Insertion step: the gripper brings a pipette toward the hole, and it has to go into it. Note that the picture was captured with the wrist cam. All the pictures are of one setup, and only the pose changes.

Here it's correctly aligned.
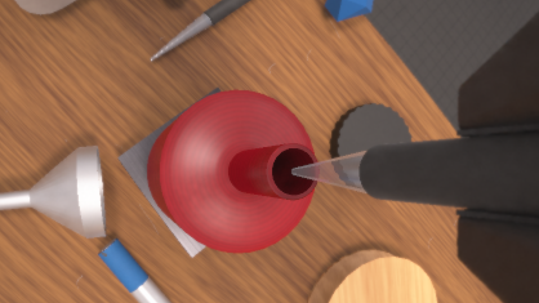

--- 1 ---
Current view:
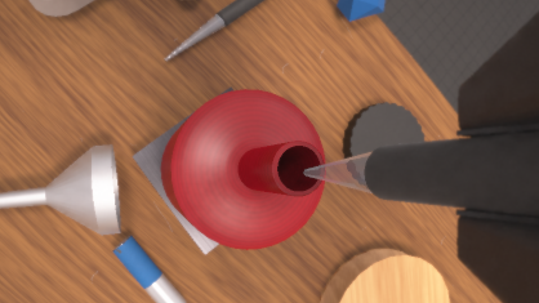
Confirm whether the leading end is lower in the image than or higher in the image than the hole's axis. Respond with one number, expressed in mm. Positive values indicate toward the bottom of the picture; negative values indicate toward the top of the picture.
1.1
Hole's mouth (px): [299, 168]

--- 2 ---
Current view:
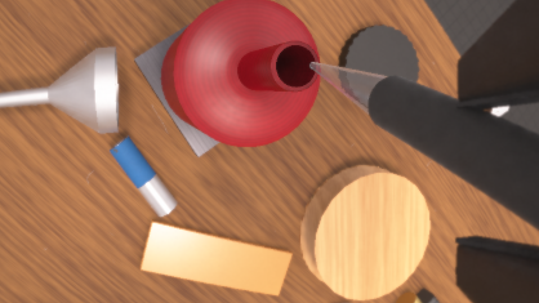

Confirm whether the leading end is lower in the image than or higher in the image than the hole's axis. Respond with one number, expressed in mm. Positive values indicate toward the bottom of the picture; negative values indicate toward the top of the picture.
0.2
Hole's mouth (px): [296, 66]

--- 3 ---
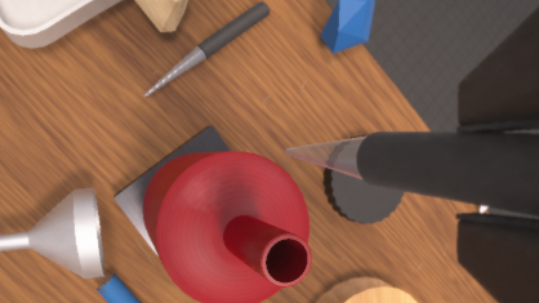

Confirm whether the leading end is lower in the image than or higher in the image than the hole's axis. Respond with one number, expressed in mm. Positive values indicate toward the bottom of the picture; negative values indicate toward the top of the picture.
-28.9
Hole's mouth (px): [287, 261]

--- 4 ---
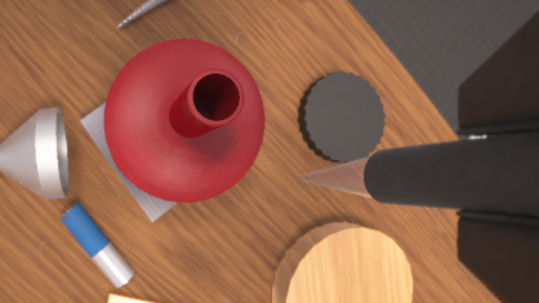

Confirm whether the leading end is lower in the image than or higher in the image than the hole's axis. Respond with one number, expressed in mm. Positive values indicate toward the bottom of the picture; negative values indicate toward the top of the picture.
26.3
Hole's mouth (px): [216, 97]

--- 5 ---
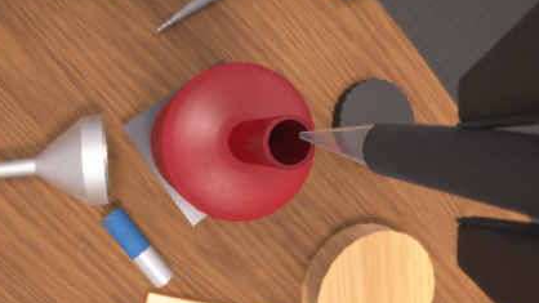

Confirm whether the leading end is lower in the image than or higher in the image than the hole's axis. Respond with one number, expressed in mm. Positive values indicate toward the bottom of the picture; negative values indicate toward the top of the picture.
-1.9
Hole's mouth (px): [290, 142]

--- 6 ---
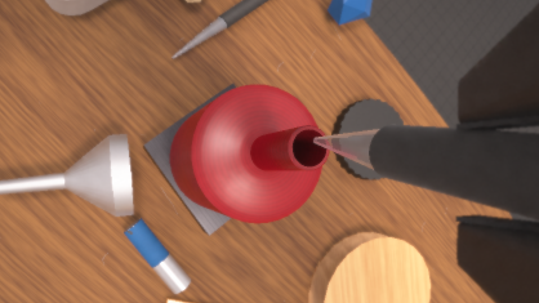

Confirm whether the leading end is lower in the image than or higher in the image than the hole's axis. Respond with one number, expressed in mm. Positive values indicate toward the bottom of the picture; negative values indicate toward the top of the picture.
-2.0
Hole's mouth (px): [309, 148]

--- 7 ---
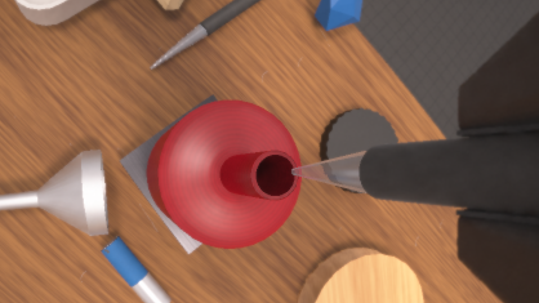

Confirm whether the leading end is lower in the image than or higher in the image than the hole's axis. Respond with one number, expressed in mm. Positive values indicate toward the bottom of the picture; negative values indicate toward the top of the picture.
-1.1
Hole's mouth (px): [275, 175]
